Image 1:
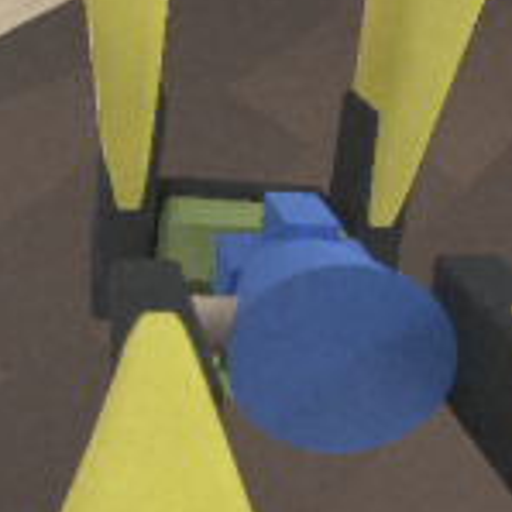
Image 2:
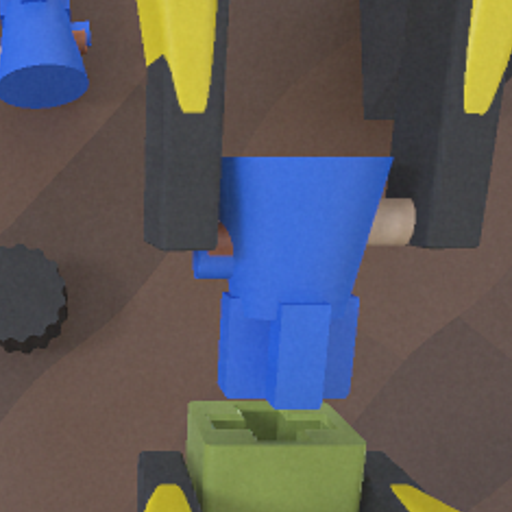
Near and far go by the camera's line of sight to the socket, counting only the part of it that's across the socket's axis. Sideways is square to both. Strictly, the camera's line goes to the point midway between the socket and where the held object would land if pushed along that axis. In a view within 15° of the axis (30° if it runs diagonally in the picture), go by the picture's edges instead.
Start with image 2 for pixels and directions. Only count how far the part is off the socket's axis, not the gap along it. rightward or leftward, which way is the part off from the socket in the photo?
rightward
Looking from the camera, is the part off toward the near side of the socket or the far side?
Near side
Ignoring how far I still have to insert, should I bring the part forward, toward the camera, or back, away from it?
I should bring it back.
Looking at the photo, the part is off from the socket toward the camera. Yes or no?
Yes
